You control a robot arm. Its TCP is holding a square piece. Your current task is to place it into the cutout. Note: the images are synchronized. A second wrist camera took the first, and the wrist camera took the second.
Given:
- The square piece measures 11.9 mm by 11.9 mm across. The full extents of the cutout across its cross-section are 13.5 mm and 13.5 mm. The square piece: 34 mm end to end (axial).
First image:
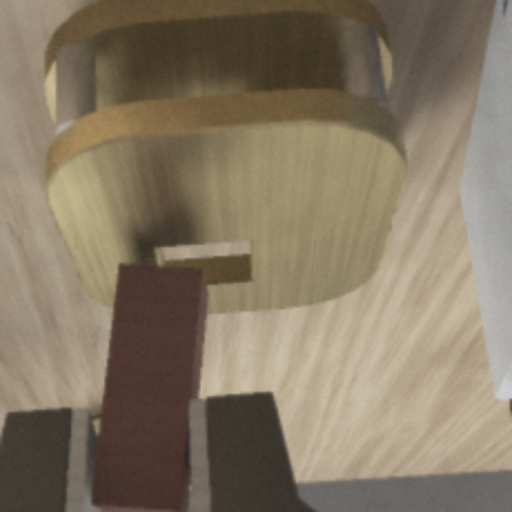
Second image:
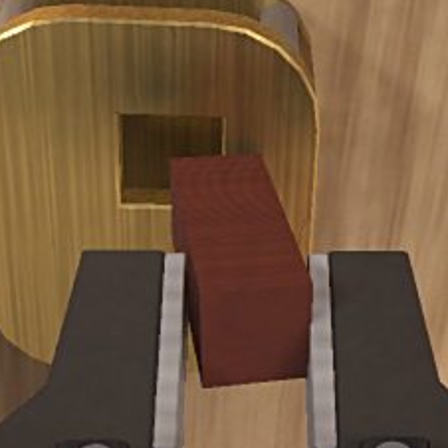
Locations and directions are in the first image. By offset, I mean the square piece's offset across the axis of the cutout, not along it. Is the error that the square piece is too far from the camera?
No
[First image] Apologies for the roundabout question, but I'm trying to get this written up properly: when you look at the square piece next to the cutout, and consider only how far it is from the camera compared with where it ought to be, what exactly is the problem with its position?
It's too close to the camera
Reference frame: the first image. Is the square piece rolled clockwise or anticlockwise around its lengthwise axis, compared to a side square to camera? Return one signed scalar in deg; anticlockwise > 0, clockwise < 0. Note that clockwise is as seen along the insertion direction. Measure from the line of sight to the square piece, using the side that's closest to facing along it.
8
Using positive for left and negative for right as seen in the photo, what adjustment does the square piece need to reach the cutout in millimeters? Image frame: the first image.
-6 mm
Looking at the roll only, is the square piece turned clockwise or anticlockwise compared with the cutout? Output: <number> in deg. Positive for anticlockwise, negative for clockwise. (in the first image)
1
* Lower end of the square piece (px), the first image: [165, 279]
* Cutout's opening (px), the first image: [207, 265]
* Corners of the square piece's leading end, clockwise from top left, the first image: [118, 262], [203, 268], [208, 294], [131, 289]
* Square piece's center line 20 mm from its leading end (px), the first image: [151, 414]
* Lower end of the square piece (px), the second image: [215, 196]
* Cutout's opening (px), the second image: [170, 163]
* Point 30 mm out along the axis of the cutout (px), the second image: [153, 299]
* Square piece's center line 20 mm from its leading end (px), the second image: [238, 272]
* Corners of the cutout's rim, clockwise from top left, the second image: [117, 116], [222, 119], [221, 207], [120, 205]
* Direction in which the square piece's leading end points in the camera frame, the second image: [-0.22, -0.44, 0.87]
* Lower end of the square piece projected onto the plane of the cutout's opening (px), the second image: [216, 184]
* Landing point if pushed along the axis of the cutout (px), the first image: [164, 259]
